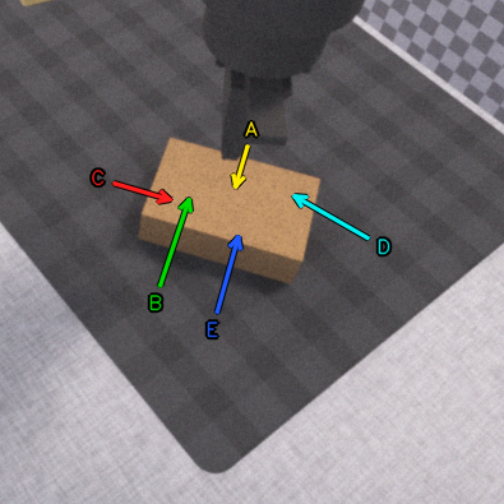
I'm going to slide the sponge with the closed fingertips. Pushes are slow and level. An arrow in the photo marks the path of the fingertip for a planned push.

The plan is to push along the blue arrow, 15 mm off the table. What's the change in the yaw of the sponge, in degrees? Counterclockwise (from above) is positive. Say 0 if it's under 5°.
11
